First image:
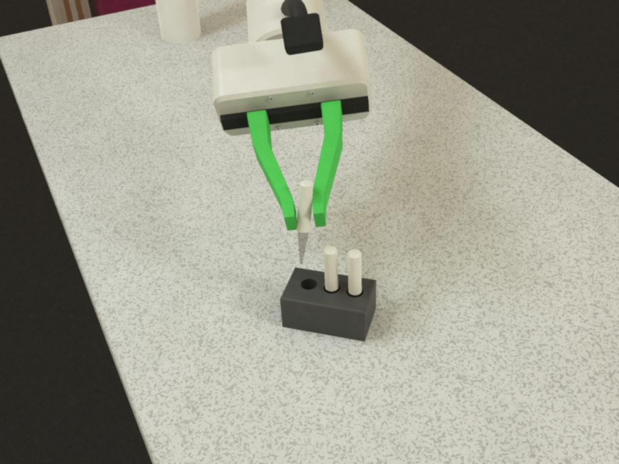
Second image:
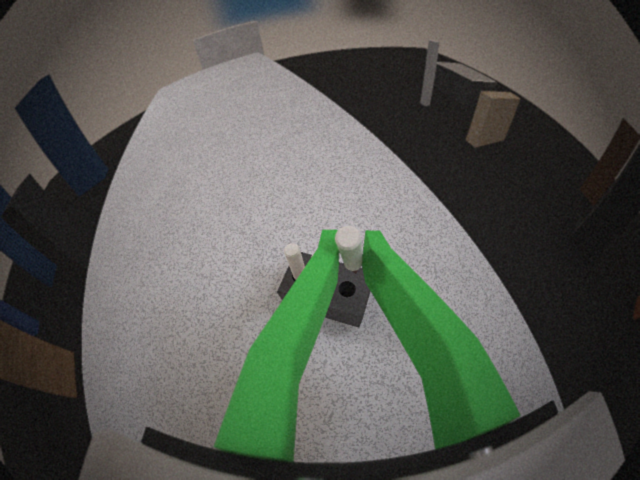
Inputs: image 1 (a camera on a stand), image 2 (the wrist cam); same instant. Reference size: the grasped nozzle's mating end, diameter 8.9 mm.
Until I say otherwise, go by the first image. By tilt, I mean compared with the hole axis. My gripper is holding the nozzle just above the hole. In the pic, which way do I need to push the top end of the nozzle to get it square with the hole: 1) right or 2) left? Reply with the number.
2
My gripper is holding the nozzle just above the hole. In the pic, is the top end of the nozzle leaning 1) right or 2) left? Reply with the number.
1
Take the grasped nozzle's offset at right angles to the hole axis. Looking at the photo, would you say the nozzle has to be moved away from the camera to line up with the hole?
Yes
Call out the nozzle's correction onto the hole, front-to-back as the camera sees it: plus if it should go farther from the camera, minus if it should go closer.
+2.5 mm
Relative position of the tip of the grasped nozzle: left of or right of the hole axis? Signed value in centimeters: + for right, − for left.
-0.53
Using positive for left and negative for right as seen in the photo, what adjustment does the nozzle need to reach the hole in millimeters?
-5.3 mm
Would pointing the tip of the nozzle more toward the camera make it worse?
Yes
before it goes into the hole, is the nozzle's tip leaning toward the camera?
yes
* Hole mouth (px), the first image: (308, 284)
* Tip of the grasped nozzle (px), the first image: (301, 263)
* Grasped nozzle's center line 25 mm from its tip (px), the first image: (302, 235)
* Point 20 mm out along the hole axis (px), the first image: (307, 265)
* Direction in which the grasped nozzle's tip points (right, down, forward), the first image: [-0.06, 0.91, 0.41]
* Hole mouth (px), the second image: (347, 289)
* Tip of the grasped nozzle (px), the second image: (355, 272)
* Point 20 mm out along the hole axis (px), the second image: (348, 278)
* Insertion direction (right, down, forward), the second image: [0.10, 0.54, 0.83]
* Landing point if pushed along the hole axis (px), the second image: (353, 285)
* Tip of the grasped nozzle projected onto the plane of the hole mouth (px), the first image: (302, 286)
